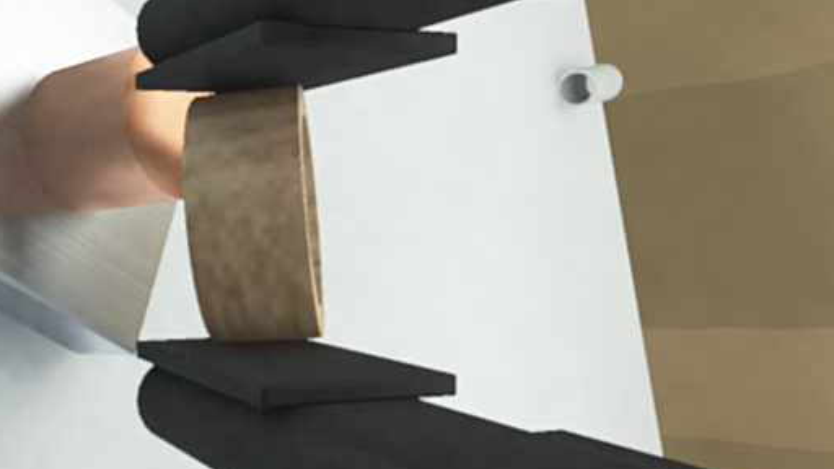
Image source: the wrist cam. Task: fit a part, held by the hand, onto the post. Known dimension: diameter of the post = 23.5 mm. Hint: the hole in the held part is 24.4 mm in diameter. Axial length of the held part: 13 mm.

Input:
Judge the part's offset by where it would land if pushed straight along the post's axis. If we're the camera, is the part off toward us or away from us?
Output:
toward us
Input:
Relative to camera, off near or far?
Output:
Near
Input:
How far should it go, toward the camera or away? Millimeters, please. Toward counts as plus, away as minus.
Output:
-9.2 mm
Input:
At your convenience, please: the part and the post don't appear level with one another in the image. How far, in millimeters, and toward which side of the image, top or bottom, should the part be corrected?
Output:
Toward the top, 14.3 mm
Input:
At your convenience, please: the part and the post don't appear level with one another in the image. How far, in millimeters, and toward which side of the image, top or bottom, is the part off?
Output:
Toward the bottom, 14.3 mm
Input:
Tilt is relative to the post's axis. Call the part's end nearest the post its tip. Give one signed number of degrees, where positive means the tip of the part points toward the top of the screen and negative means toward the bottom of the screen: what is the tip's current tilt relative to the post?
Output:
3
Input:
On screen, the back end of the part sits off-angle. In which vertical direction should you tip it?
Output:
Up
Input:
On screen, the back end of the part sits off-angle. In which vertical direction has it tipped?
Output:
Down
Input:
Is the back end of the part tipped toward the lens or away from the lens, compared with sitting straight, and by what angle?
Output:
Away from the lens, 30°
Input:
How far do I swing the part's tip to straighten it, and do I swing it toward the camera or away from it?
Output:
30°, away from the camera
